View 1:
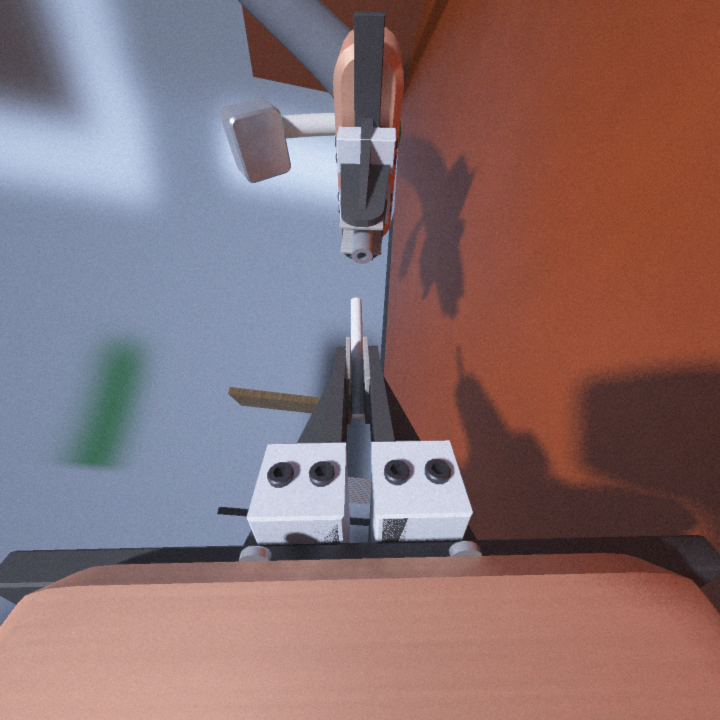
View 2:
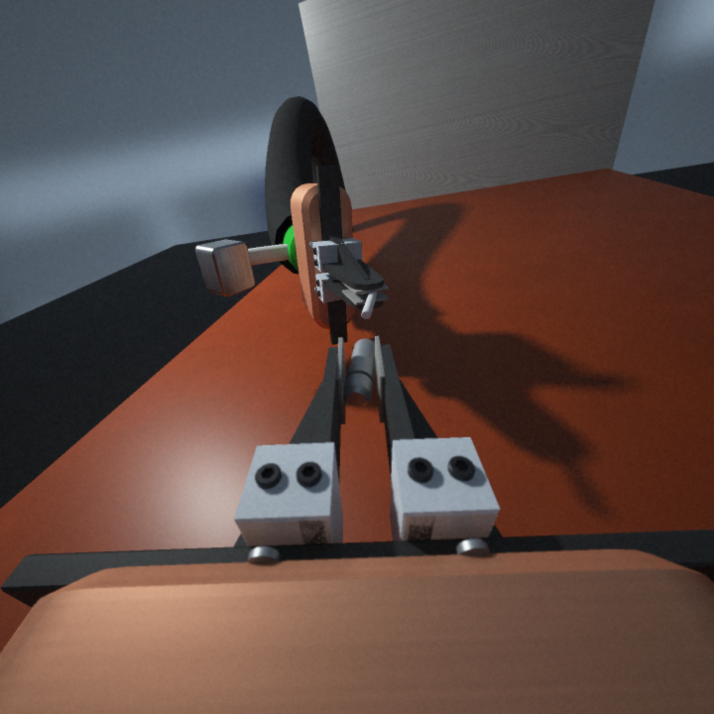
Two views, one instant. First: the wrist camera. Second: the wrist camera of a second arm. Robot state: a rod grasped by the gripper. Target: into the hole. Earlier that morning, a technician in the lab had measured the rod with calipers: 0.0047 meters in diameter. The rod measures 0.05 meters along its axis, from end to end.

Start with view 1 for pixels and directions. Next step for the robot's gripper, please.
Tilt the rod's back end 4° to the left, pivoting on its leading end. Shift the rod 1.4 mm to the right and 2.9 mm further from the camera. Then slide it straight in.
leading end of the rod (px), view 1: (356, 300)
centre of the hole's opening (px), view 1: (362, 256)
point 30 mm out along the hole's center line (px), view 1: (359, 307)
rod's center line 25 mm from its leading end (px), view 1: (357, 352)
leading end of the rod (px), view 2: (365, 315)
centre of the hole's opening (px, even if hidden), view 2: (365, 349)
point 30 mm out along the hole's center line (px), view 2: (372, 316)
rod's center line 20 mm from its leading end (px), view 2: (370, 301)
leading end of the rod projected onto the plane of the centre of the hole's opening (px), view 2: (358, 346)
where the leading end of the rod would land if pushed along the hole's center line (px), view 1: (359, 251)
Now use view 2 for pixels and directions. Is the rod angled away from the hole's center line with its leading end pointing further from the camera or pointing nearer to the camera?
nearer
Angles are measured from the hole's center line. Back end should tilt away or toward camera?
toward
